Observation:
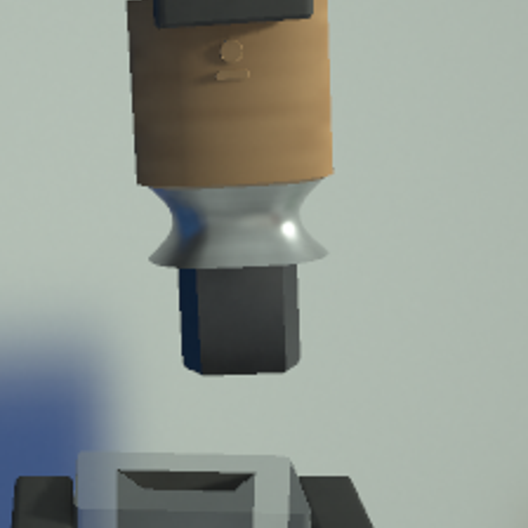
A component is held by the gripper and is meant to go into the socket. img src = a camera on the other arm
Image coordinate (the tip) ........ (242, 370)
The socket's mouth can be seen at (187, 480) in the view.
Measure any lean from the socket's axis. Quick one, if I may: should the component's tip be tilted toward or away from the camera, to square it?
Away
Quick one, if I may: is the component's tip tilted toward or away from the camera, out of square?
Toward
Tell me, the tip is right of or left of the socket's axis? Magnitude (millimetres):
Right, 7 mm
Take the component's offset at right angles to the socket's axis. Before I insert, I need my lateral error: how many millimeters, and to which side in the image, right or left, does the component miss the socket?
7 mm, right
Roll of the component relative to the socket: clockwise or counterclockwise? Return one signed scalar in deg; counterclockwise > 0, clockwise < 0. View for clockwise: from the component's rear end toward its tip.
-2
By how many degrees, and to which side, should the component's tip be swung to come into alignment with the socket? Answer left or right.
4 degrees, left
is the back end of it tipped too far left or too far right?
left
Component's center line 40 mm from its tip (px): (229, 86)
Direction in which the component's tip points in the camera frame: [0.07, 0.99, 0.13]
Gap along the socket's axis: 17 mm
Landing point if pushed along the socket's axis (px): (238, 483)
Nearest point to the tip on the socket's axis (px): (190, 368)
